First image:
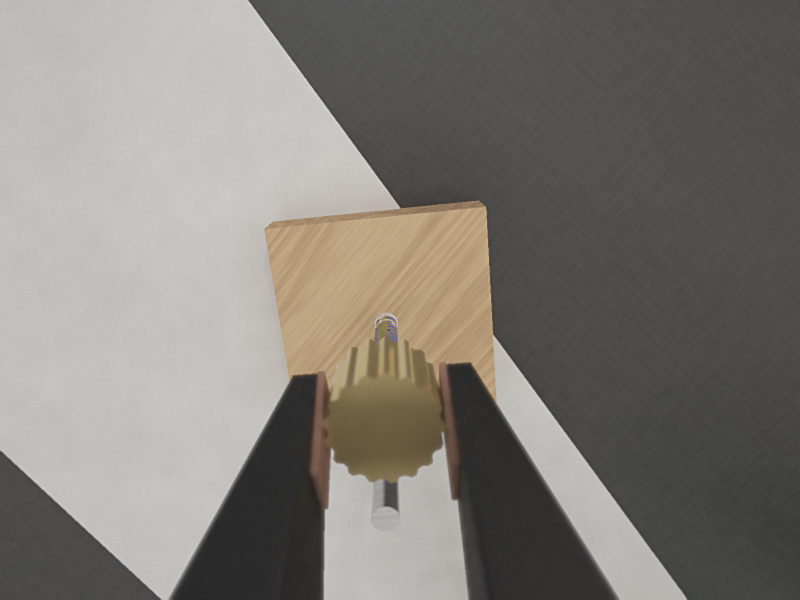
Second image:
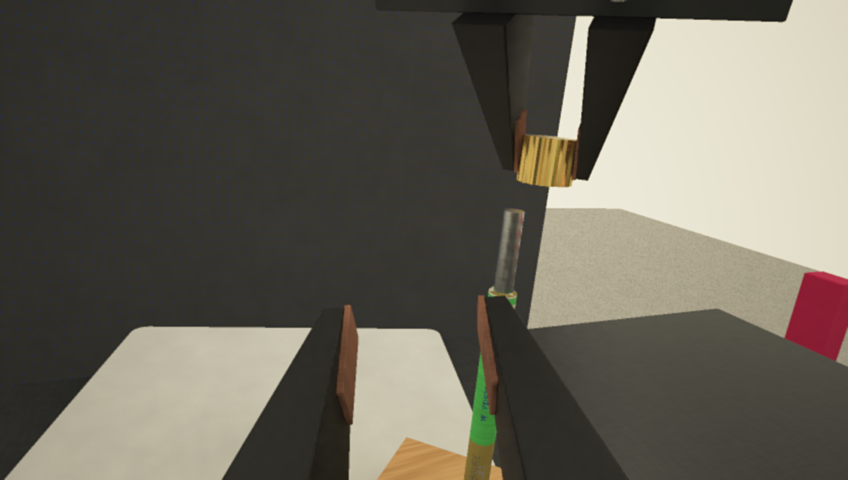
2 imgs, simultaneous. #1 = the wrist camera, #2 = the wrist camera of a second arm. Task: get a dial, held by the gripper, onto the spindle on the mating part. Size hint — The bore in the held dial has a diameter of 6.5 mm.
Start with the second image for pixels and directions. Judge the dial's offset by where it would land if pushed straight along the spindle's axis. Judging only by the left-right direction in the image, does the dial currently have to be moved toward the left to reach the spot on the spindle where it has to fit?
Yes
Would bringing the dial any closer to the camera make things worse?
No
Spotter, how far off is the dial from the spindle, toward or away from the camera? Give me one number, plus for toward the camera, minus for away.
-32.4 mm
